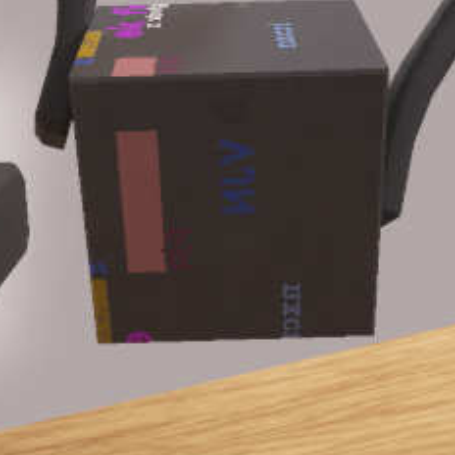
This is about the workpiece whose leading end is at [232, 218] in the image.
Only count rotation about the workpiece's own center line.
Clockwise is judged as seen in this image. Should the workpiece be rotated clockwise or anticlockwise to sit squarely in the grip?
Clockwise
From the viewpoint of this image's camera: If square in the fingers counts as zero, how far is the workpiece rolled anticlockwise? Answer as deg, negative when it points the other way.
+18.4
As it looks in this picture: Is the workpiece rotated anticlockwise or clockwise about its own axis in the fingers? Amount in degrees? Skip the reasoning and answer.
18.4 degrees anticlockwise
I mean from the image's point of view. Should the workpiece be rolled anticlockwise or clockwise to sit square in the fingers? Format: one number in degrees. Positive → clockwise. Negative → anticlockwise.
+18.4
